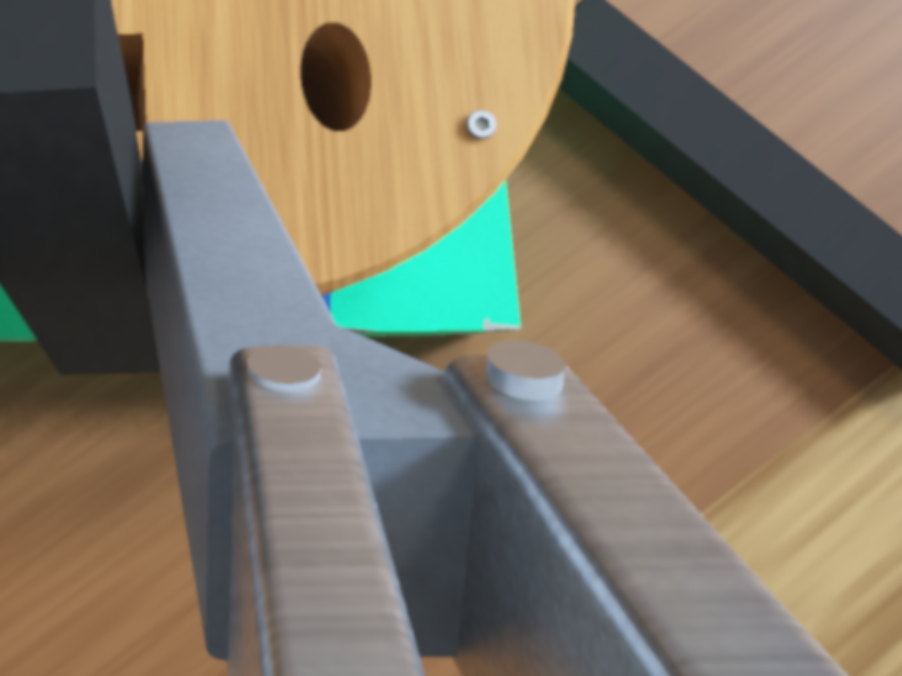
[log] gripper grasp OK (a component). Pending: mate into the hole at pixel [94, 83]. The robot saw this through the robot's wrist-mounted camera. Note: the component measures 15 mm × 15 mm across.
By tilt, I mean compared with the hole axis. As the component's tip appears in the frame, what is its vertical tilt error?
Tip tilted down
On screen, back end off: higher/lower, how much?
Higher, 11°
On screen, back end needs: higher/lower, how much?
Lower, 11°
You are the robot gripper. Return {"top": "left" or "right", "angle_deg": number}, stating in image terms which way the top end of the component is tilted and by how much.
{"top": "left", "angle_deg": 5}
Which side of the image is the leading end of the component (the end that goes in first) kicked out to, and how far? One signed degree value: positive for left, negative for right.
-5°
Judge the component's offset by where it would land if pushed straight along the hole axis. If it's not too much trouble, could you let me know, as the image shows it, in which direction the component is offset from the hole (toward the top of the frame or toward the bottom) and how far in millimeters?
Toward the bottom of the frame, 35.6 mm
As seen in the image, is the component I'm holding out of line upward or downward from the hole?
downward
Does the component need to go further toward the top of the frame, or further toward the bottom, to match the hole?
Further toward the top
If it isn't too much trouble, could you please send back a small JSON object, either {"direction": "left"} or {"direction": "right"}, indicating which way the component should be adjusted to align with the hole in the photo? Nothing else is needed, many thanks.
{"direction": "left"}
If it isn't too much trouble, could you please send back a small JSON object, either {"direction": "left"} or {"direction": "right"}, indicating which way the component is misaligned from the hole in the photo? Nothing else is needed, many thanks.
{"direction": "right"}
